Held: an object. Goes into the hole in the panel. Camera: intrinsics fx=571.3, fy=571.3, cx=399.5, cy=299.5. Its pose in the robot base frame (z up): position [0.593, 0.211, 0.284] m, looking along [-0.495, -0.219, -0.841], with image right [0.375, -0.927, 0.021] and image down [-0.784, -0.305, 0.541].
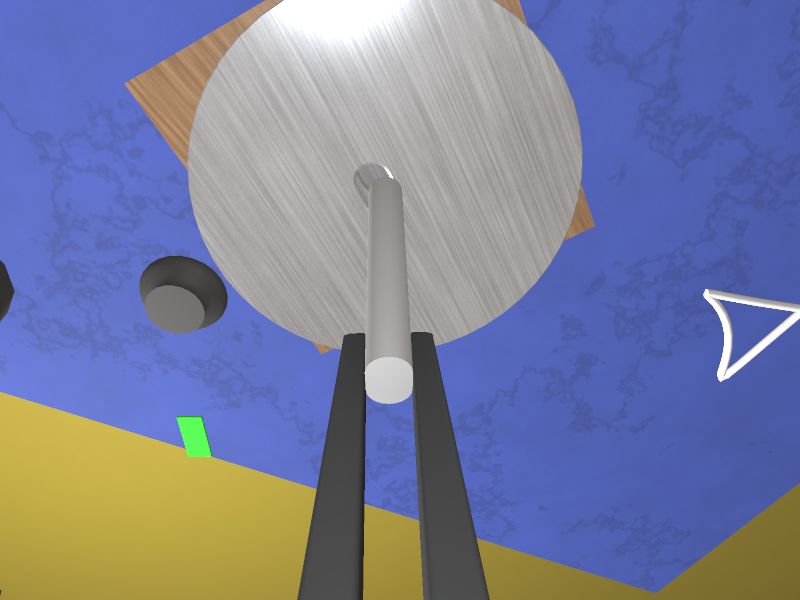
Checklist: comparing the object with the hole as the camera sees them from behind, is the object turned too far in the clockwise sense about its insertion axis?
Yes

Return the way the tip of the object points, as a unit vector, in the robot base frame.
[0.14, 0.07, -0.99]

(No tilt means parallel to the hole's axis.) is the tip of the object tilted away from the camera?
no

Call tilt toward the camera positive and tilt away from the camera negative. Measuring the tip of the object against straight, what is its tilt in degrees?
+11°

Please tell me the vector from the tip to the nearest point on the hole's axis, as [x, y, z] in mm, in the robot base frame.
[-1.3, 2.1, 0.2]

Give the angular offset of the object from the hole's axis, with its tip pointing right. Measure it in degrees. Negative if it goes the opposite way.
5

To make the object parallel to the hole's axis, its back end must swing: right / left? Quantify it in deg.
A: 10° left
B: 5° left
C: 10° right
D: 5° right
D

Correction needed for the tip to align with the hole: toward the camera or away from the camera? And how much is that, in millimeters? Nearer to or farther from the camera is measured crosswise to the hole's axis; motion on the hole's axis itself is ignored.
0.0 mm

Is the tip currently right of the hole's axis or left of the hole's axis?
right

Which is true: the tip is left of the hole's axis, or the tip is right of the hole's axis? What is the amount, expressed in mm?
2.5 mm right
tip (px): [385, 199]
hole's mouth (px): [376, 187]
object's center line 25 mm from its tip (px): [386, 241]
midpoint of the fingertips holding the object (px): [388, 342]
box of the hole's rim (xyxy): [356, 164, 396, 209]
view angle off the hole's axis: 20°
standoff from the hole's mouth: 13.0 mm
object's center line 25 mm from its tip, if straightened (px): [391, 227]
